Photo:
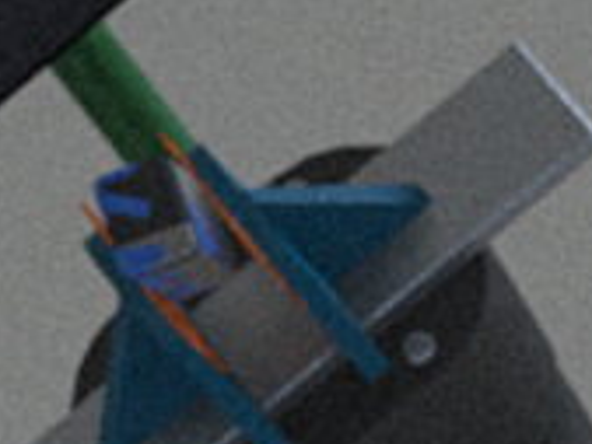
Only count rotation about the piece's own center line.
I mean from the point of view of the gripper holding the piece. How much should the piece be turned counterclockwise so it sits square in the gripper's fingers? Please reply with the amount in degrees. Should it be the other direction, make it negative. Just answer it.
-20
